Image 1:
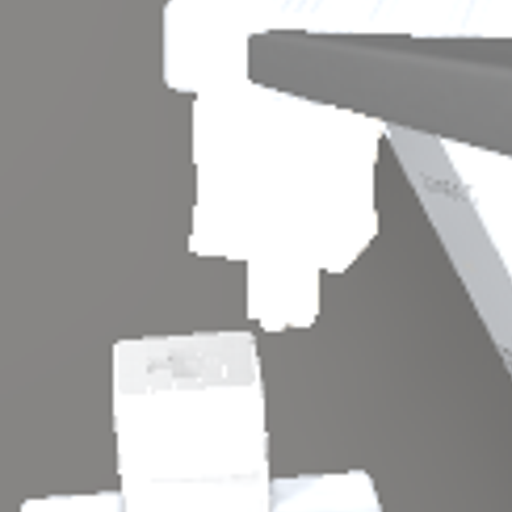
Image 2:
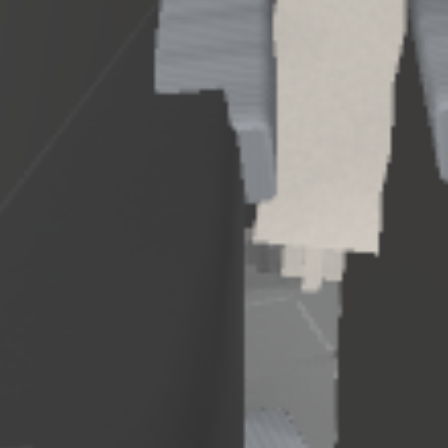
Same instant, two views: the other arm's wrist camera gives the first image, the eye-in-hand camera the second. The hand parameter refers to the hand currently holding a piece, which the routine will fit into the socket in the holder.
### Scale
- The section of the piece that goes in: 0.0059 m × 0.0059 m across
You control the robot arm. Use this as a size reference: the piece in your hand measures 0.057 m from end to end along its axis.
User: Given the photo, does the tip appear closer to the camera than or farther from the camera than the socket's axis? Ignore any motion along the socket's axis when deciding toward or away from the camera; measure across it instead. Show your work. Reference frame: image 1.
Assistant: Image 1: tip at [281, 319], socket at [185, 362]
Image 2: tip at [311, 273], socket at [261, 255]
Let g be the gap along the axis, d the offset away from image 1's camera, and s the offset to the right in image 1
s ≈ 8.9 mm
In image 1 it looks 3.1 mm out along the axis: 0.91 g + 0.41 d - 0.01 s = 3.1
In image 2 it looks 4.9 mm across the axis (right is positive): 0.96 d + 0.29 s = 4.9
Solving: g = 2.4 mm, d = 2.4 mm
So: farther
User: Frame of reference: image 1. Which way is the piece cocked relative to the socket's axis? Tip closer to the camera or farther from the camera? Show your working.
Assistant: If it were straight, the piece would be seen about 67° from end-on
It's seen about 70° from end-on
Its back end leans 70 - 67 = 3° farther from the camera, so its tip points closer to the camera
So: closer
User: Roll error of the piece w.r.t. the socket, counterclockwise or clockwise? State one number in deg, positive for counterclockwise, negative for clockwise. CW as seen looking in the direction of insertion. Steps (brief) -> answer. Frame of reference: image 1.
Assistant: Across its tip, its midline runs from [250, 315] to [312, 323]
Matched to the socket, that would run from [248, 319] to [313, 319]
So it's rolled about 22° clockwise
So: -22
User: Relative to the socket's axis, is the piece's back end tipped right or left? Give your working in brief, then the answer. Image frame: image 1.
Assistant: Tip at [281, 319]
10 mm back along its center line: [285, 212]
If it were straight, that would be at [275, 214]
The difference has a component of 11.0 px right
At about 11.44 px/mm, that's 11.0 / 11.44 = 1.0 mm
Its back end leans asin(1.0 / 10) = 6° that way, so its tip points left
So: right
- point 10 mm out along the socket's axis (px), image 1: [176, 257]
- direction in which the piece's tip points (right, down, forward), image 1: [-0.02, 0.93, 0.36]
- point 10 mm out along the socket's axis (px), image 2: [263, 164]
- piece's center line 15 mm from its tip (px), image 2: [325, 135]
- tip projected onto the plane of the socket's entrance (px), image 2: [311, 296]
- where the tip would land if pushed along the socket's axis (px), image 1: [282, 343]
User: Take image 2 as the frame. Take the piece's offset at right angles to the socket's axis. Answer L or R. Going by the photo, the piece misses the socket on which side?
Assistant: R
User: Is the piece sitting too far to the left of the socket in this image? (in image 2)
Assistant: No
